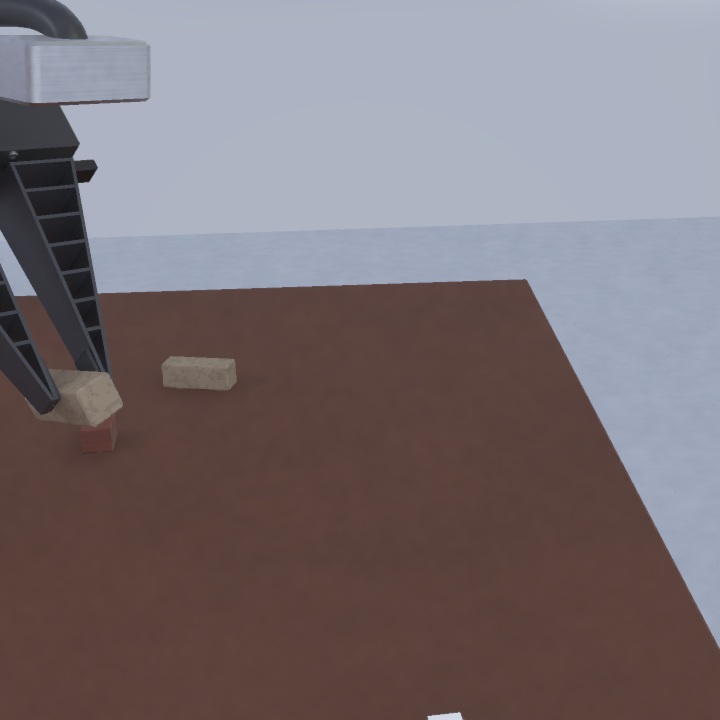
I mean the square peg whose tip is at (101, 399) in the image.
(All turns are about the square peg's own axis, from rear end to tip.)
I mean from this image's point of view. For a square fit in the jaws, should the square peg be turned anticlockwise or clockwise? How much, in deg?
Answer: 20° clockwise
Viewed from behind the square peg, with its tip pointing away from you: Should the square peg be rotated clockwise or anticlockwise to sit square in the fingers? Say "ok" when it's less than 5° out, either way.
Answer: Anticlockwise
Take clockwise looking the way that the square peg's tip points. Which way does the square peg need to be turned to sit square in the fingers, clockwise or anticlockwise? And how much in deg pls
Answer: 20° anticlockwise
